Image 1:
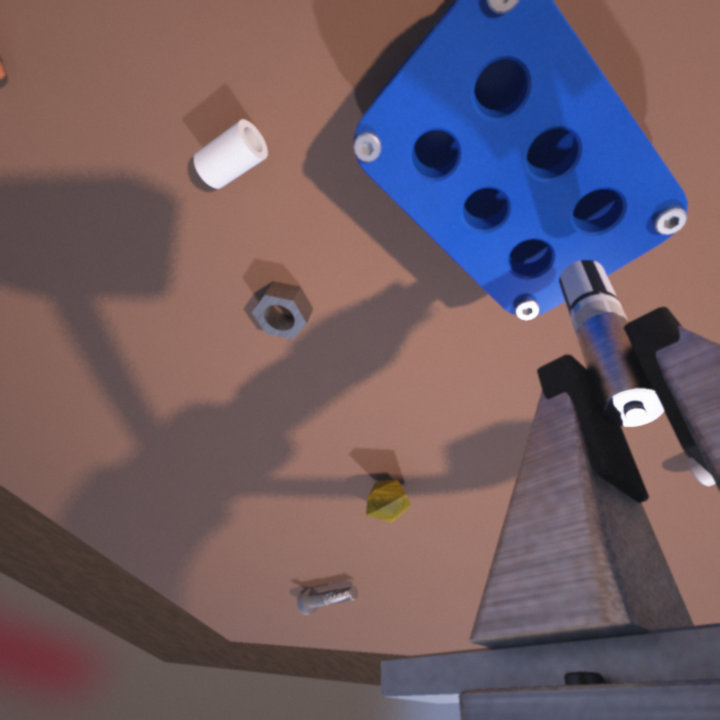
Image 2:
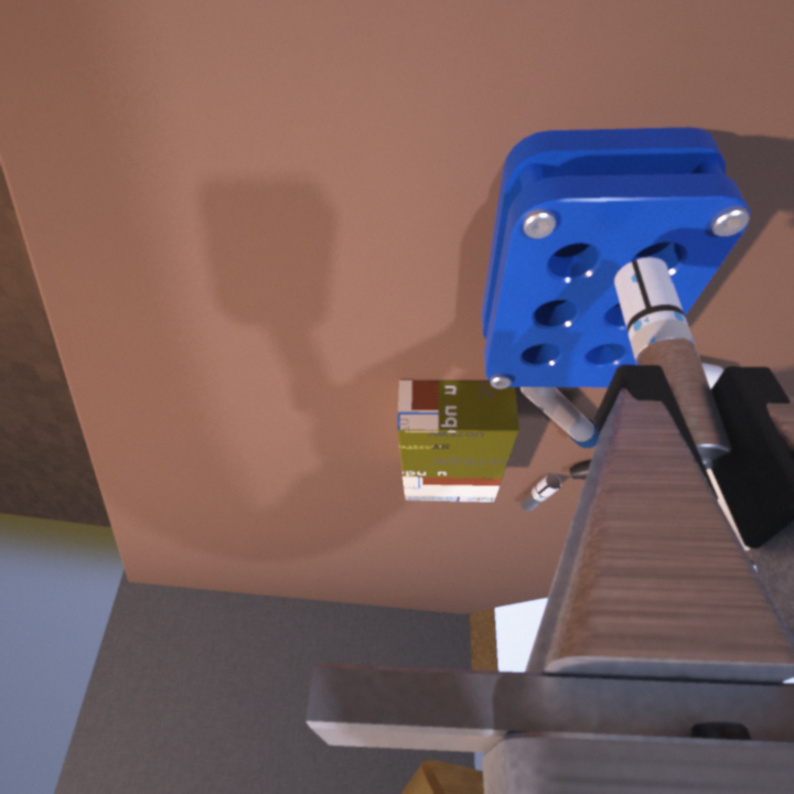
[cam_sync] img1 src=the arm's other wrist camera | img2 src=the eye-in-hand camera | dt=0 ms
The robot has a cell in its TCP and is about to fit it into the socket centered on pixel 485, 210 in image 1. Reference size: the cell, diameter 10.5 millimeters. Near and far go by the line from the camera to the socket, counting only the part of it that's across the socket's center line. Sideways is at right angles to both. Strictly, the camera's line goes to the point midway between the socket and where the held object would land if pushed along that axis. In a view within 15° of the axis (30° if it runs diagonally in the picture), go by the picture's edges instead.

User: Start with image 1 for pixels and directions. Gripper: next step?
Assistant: Move the cell 18.5 mm left and 20.7 mm toward the camera. Then guide it straight in.
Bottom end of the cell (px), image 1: (580, 277)
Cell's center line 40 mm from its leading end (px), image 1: (627, 393)
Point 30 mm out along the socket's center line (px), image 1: (489, 269)
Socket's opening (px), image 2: (628, 315)
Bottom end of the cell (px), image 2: (640, 274)
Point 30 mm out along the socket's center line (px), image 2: (653, 411)
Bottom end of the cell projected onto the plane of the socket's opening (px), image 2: (630, 240)
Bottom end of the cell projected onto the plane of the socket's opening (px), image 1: (573, 256)
